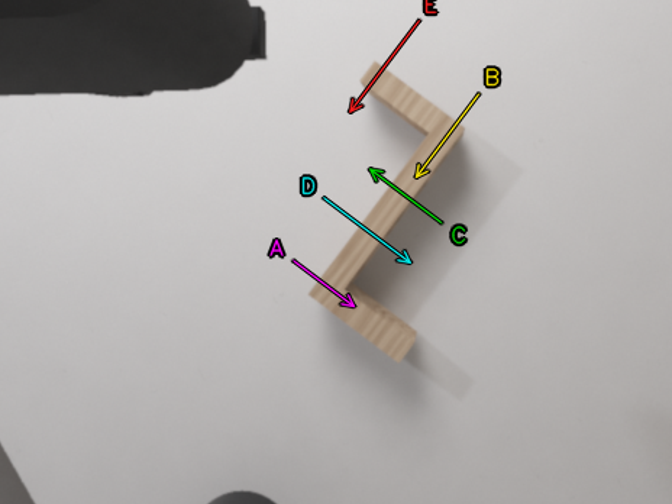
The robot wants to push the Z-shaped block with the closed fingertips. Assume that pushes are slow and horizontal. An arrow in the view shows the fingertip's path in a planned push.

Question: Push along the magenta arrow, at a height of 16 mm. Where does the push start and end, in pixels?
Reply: From (293, 260) to (353, 306)

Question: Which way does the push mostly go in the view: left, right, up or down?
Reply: right

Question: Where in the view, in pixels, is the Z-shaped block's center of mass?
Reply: (389, 211)

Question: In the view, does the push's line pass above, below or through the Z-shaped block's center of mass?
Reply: Below it

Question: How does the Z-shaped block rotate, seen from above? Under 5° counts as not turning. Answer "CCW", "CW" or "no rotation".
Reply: CCW
